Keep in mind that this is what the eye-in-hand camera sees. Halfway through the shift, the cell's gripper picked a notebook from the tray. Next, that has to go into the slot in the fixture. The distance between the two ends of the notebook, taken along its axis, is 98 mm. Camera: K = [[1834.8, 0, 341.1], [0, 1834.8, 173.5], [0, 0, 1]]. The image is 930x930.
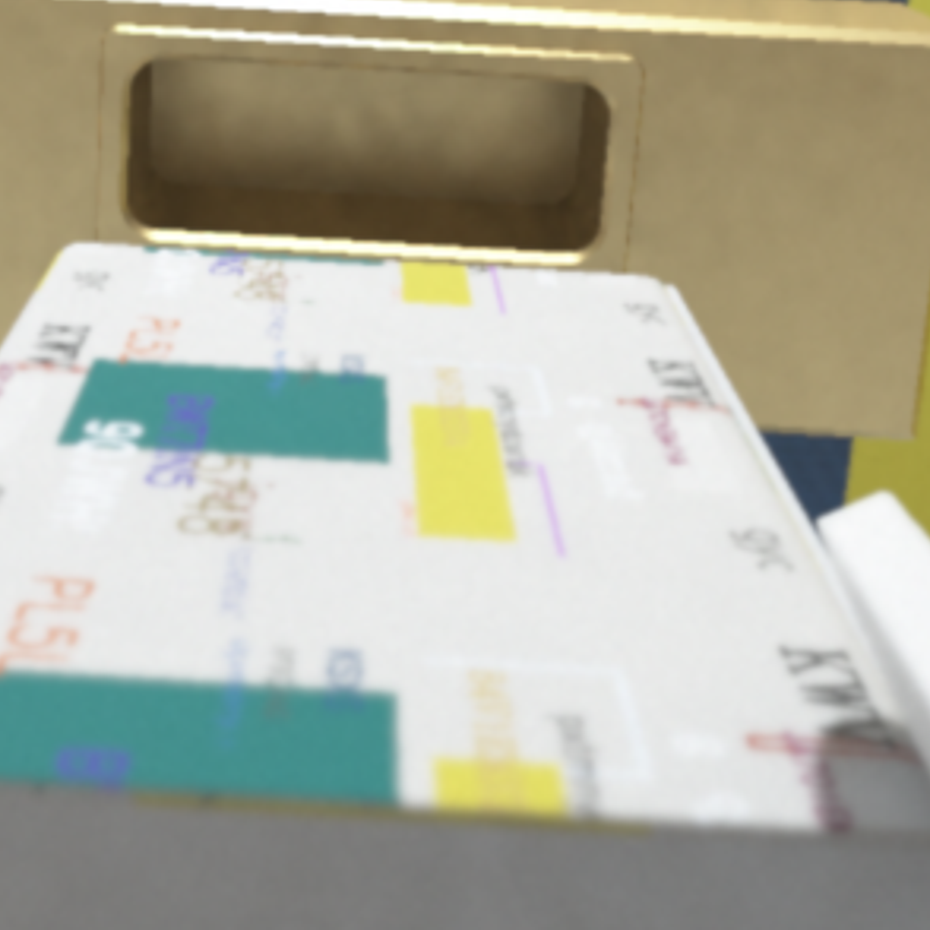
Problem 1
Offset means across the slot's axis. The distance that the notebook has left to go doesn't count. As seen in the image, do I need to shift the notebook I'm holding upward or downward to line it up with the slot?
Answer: upward

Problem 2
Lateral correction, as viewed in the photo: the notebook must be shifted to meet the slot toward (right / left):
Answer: Right

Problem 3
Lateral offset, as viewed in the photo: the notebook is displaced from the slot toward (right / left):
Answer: Left

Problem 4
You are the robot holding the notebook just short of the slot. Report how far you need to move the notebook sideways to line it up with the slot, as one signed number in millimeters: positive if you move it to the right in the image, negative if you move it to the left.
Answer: +1 mm
